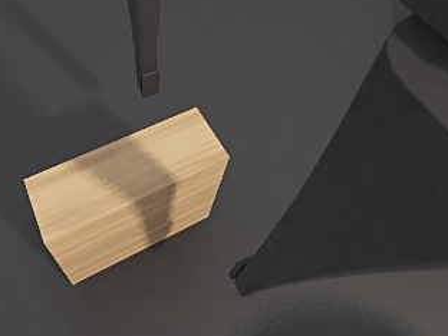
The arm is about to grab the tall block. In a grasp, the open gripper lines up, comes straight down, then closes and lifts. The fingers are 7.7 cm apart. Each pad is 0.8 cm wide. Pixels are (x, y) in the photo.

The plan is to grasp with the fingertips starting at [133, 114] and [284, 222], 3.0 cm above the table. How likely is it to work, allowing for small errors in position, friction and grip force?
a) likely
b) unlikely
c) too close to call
b
